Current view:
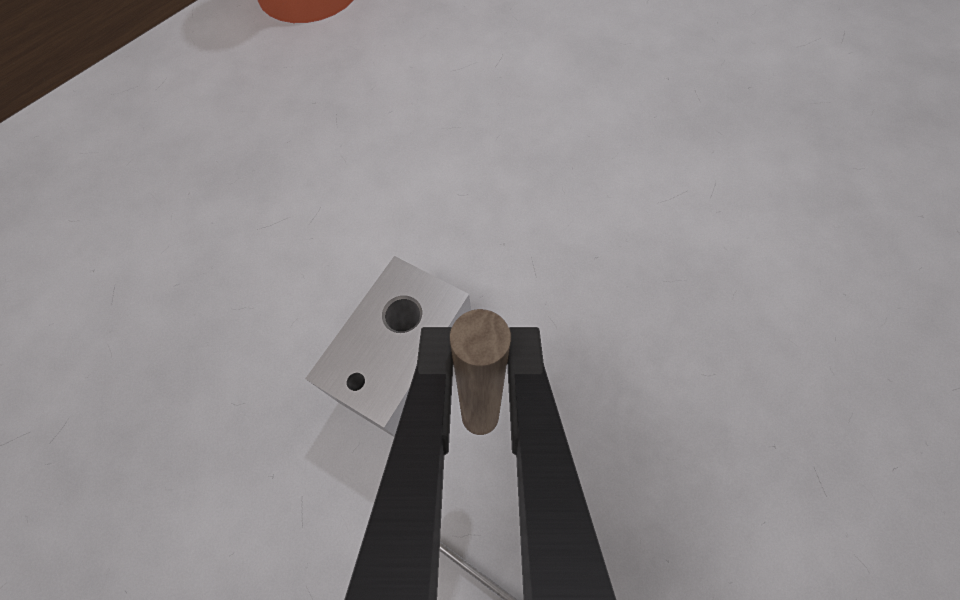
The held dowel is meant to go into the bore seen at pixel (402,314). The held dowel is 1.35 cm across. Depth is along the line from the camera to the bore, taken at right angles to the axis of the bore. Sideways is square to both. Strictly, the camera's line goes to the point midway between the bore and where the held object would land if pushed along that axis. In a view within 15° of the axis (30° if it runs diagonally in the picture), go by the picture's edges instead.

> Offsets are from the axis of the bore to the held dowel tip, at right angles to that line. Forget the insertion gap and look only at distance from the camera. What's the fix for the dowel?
Move it away from the camera.
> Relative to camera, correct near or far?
Far
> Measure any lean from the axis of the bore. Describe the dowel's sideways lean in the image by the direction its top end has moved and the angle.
Right, 3°
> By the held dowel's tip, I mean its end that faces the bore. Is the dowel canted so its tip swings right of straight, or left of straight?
Left
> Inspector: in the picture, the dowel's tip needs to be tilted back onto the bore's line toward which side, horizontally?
Right
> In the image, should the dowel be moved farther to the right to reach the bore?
No
